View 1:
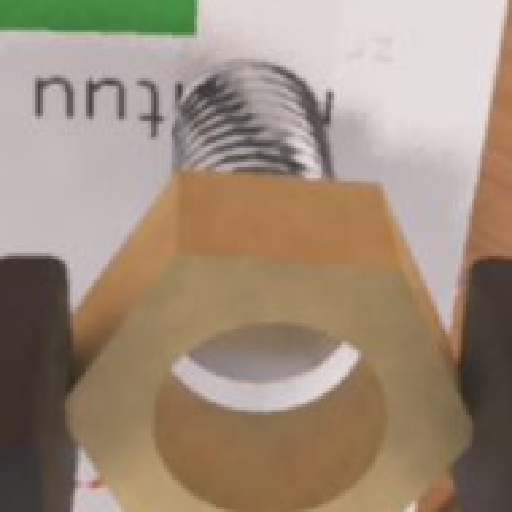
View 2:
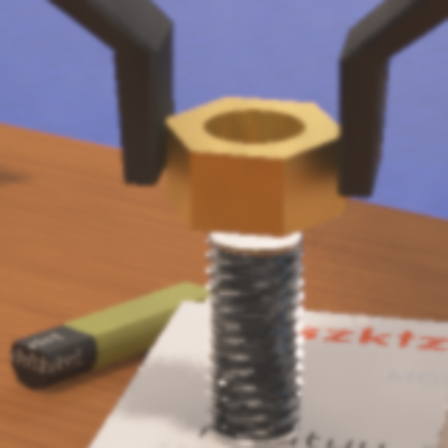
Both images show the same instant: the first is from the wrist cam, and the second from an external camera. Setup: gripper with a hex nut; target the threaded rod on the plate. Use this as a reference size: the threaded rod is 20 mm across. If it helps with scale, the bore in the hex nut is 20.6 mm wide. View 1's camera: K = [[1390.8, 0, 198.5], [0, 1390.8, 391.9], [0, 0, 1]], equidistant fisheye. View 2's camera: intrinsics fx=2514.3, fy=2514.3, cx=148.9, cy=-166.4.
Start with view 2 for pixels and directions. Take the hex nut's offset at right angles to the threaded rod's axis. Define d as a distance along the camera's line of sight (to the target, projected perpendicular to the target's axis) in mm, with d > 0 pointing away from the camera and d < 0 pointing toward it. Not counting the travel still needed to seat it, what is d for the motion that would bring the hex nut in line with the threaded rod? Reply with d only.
3.9
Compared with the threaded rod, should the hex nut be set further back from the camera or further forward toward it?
Further back
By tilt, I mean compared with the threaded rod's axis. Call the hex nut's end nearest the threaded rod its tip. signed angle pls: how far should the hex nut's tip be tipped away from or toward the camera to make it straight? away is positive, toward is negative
-5°
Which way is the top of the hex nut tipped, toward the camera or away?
toward
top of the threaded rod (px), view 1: x=261, y=314
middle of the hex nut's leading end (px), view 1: x=262, y=323
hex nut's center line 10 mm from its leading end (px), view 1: x=267, y=380
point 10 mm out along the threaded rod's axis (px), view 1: x=265, y=373
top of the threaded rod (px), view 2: x=255, y=234
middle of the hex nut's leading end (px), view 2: x=254, y=206
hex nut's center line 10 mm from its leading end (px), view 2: x=254, y=159
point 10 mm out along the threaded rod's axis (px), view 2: x=256, y=186
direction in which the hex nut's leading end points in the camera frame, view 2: [0.01, 0.97, 0.23]
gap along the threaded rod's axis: 7.1 mm
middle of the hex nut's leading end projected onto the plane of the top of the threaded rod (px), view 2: x=253, y=240
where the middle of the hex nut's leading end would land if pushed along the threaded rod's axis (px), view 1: x=260, y=282
